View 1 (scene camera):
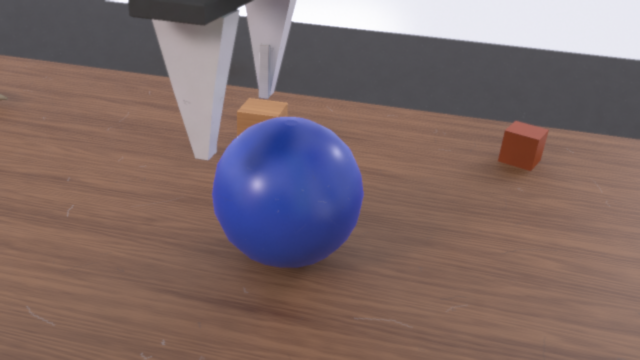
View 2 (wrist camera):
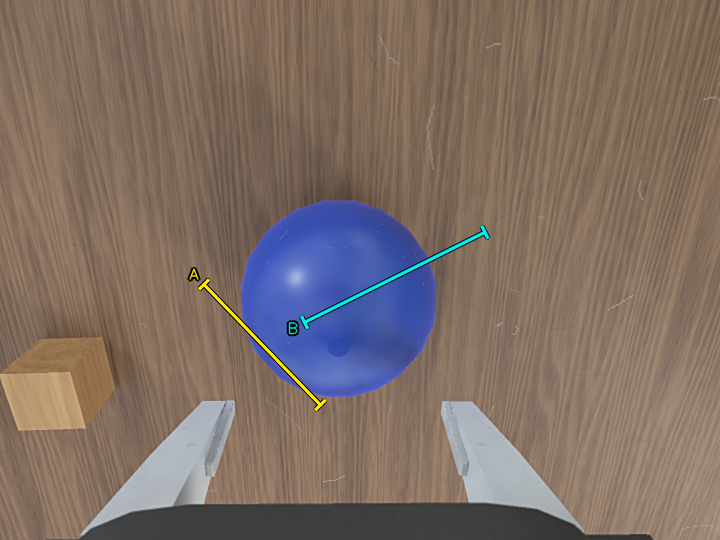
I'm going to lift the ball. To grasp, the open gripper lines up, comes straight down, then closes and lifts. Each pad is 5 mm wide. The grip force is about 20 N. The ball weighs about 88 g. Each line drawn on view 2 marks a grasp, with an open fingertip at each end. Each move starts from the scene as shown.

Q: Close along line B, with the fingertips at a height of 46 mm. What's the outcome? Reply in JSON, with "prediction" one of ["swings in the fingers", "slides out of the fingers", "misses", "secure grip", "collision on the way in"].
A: {"prediction": "collision on the way in"}

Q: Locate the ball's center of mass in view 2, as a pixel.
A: [339, 297]

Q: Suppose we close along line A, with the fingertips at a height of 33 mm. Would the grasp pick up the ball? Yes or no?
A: No
